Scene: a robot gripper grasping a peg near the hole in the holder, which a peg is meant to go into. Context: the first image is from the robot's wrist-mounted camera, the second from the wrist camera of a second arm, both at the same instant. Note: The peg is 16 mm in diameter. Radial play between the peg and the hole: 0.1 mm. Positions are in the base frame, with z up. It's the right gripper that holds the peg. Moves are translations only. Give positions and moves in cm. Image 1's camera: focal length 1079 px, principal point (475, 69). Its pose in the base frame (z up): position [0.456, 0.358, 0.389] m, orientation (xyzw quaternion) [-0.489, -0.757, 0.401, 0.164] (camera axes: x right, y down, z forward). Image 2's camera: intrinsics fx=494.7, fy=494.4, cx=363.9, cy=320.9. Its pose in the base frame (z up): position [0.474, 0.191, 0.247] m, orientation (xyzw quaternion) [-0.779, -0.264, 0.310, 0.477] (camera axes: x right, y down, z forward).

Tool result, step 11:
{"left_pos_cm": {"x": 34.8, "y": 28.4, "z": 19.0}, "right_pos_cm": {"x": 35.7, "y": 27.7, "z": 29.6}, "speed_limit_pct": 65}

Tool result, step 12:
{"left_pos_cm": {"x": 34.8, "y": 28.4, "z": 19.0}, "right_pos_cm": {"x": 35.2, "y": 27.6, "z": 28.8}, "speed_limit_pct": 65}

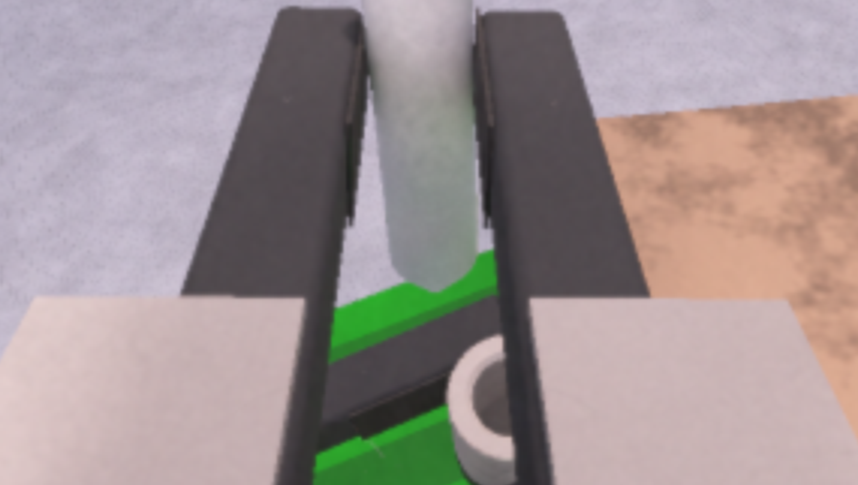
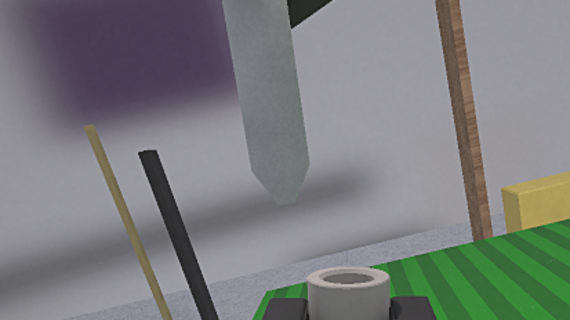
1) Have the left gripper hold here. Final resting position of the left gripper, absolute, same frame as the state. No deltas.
{"x": 34.8, "y": 28.4, "z": 19.0}

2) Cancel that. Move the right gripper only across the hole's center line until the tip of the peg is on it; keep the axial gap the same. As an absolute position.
{"x": 35.7, "y": 29.4, "z": 28.4}
